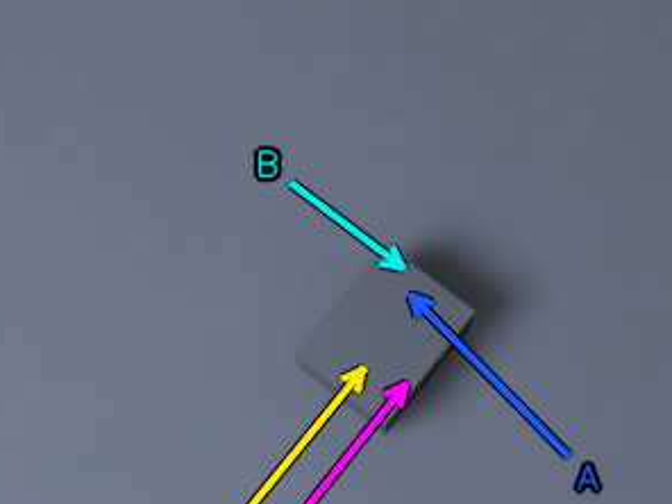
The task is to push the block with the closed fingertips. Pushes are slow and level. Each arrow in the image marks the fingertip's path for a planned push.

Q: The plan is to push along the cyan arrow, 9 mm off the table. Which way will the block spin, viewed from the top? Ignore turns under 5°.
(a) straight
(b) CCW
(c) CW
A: c
